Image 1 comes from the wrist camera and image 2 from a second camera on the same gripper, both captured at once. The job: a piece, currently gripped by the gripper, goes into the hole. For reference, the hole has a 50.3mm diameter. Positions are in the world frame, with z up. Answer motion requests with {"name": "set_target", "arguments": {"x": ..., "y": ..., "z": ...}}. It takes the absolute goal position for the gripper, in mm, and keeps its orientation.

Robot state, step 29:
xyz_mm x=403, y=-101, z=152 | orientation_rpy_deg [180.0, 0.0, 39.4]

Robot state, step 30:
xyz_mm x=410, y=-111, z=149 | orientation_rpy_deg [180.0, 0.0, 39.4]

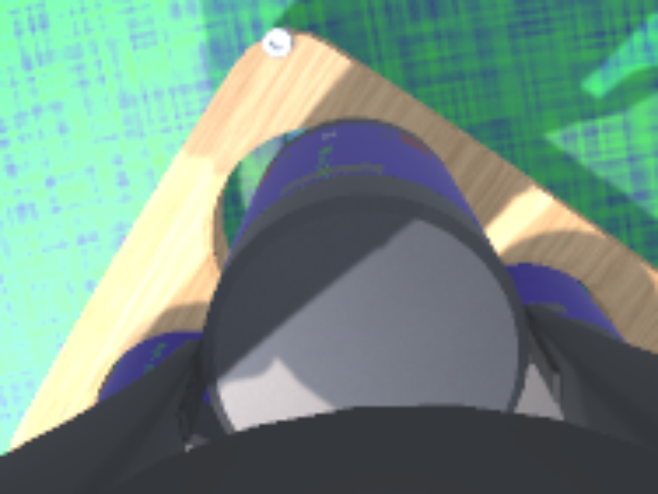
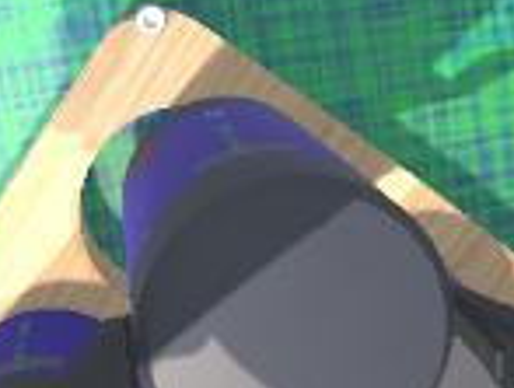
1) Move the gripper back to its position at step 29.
{"name": "set_target", "arguments": {"x": 403, "y": -101, "z": 152}}
